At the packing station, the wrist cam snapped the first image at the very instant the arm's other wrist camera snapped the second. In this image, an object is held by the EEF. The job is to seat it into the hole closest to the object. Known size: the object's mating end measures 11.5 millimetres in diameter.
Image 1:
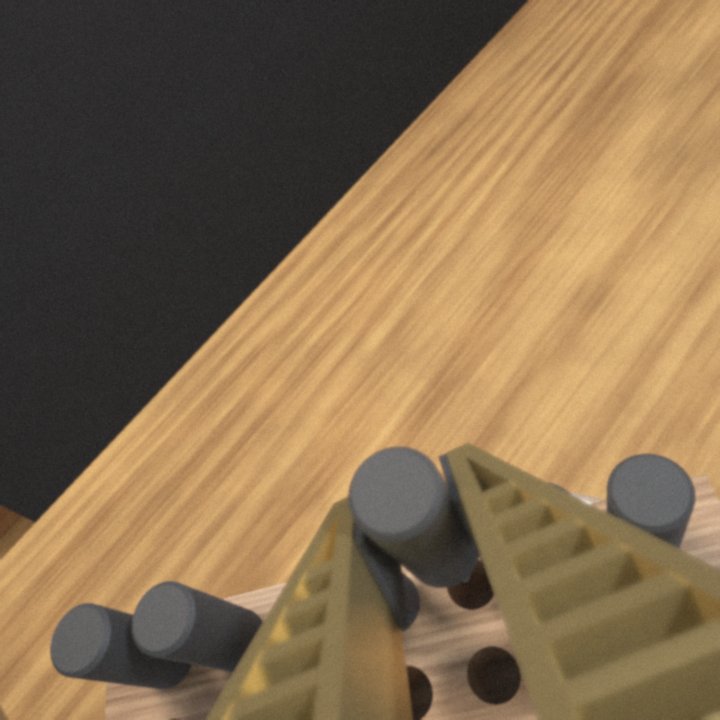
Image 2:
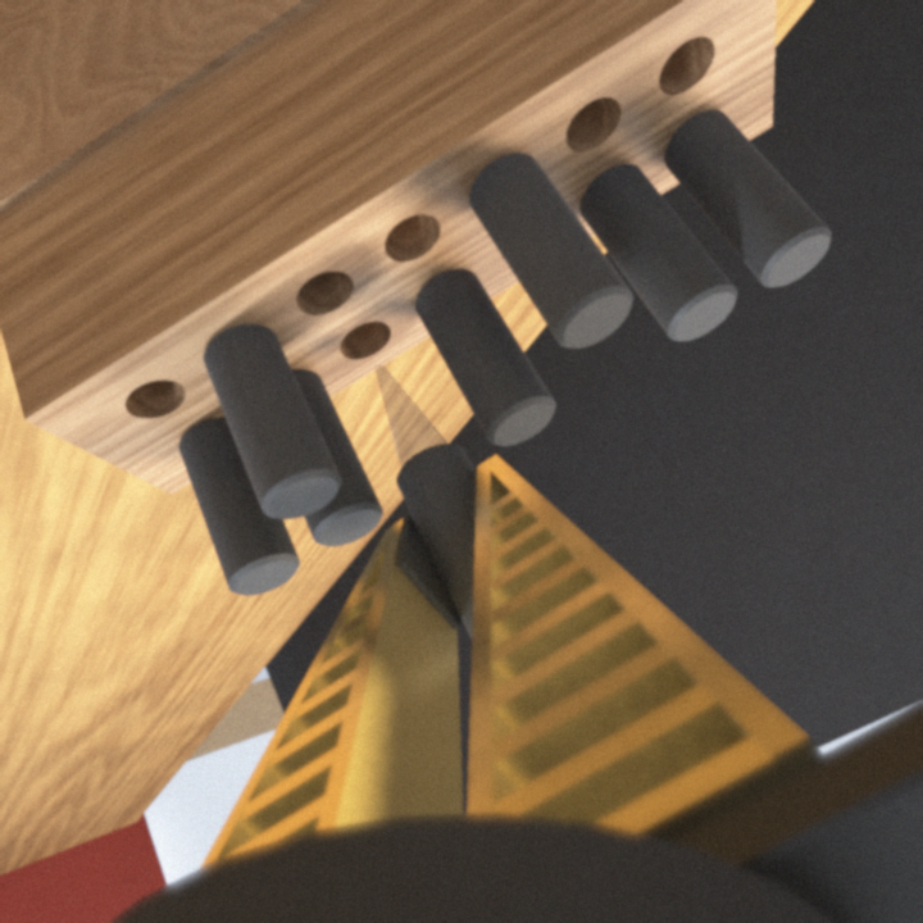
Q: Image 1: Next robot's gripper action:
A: It's lined up and straight, so push it straight in.
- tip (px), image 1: (465, 576)
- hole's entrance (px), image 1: (471, 583)
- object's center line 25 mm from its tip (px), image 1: (443, 550)
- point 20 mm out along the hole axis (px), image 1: (455, 565)
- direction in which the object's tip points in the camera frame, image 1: [0.30, 0.48, 0.83]
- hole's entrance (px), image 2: (365, 340)
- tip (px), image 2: (380, 368)
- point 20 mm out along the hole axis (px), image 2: (401, 410)
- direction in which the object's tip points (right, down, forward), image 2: [-0.42, -0.79, 0.44]
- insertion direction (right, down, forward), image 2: [-0.42, -0.79, 0.44]
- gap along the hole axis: 8.2 mm
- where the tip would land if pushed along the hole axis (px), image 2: (365, 340)
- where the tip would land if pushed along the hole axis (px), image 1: (471, 583)
